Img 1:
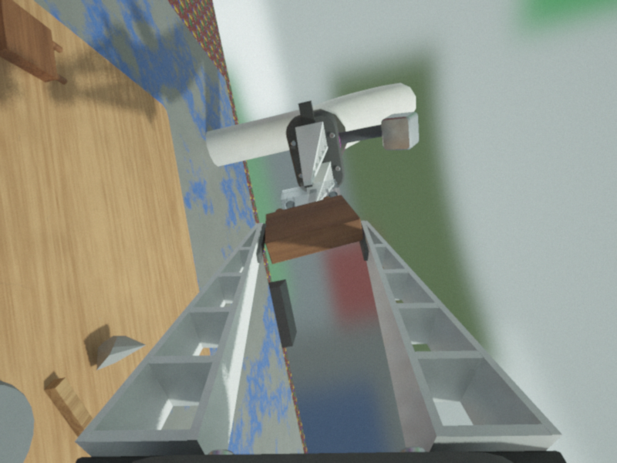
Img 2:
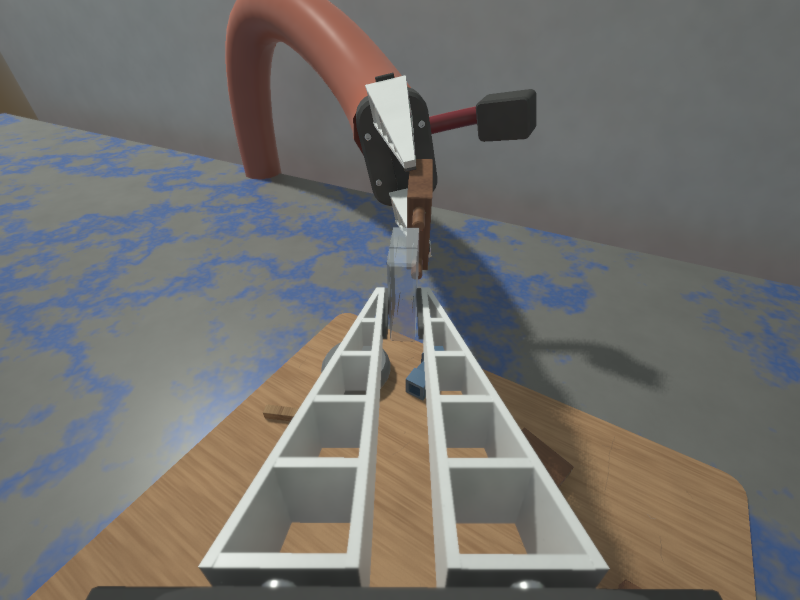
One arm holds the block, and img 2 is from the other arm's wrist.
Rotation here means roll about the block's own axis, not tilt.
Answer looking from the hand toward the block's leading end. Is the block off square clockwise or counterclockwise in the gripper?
counterclockwise
